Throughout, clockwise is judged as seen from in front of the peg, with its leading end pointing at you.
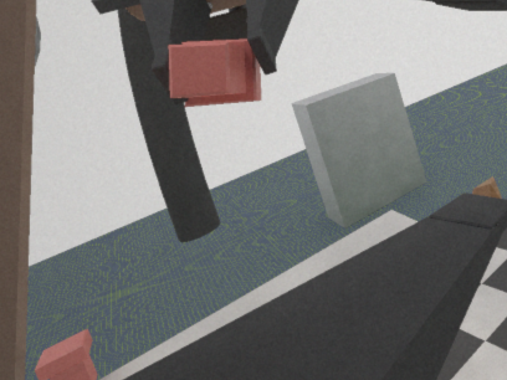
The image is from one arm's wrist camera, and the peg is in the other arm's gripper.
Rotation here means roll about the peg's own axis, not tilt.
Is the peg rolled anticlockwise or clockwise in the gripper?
Clockwise
